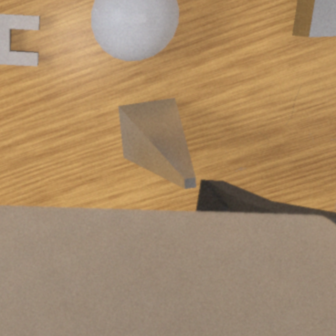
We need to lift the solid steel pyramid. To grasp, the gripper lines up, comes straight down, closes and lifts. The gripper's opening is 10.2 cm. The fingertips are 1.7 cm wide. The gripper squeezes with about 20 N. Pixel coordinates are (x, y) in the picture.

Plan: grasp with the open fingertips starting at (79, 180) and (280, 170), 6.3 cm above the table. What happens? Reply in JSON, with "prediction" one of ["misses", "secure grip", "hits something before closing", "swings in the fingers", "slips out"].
{"prediction": "secure grip"}
